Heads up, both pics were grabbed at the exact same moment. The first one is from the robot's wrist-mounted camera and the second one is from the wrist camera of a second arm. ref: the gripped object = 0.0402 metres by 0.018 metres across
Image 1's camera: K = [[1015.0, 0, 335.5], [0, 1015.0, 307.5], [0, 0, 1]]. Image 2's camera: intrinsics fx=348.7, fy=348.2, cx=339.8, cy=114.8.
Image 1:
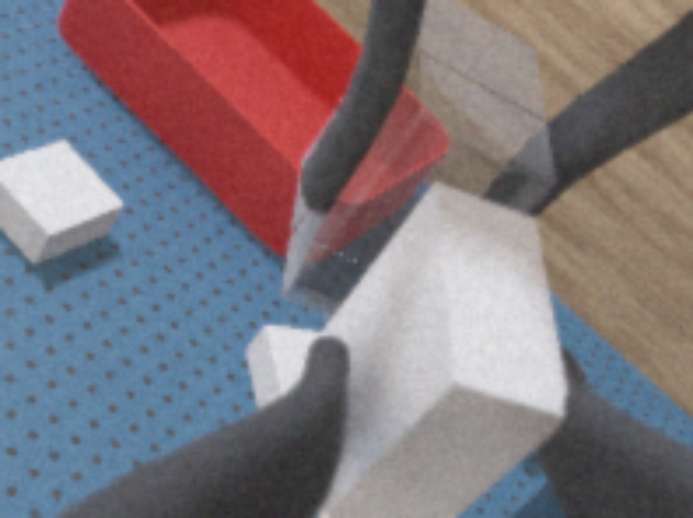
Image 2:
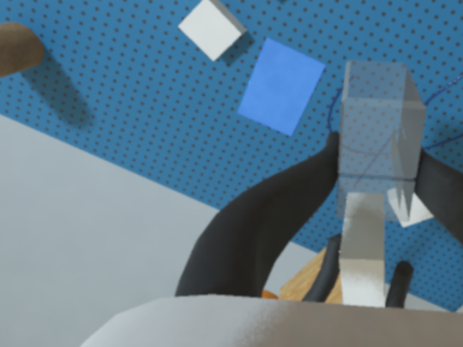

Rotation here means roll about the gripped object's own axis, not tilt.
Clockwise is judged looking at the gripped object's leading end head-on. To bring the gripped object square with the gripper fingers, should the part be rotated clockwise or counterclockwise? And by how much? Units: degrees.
clockwise, 25 deg
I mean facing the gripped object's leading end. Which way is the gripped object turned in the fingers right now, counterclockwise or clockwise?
counterclockwise
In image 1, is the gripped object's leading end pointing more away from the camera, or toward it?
away
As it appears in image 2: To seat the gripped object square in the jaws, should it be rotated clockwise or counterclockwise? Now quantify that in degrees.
clockwise, 25 deg
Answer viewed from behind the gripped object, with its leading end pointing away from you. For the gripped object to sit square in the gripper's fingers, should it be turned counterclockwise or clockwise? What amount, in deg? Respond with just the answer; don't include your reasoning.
counterclockwise, 25 deg
